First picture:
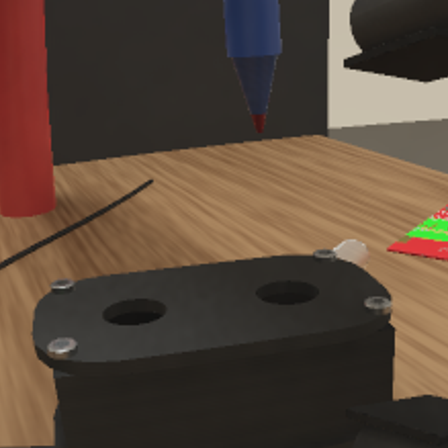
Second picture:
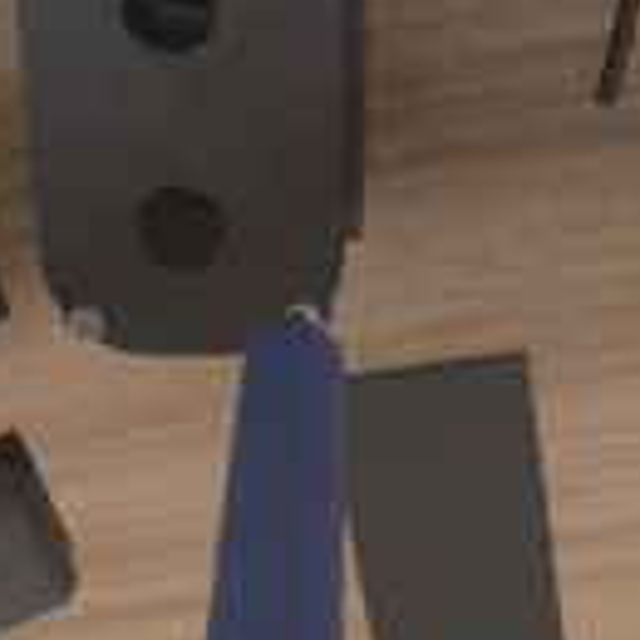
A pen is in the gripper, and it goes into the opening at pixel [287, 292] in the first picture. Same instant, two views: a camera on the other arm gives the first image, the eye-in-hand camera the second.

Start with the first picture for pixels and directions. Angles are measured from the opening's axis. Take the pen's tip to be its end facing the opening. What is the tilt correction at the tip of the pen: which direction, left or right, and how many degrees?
Left, 3°

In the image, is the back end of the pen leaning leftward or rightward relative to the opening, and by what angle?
Leftward, 3°

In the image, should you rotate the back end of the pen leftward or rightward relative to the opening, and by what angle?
Rightward, 3°

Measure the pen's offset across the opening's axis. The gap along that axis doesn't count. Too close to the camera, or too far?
Too far.

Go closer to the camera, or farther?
Closer.

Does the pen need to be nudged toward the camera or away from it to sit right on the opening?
Toward it

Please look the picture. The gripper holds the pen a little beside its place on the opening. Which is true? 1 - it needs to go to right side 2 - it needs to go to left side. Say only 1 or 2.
1

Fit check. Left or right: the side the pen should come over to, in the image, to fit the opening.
Right

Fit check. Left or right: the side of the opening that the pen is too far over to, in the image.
Left
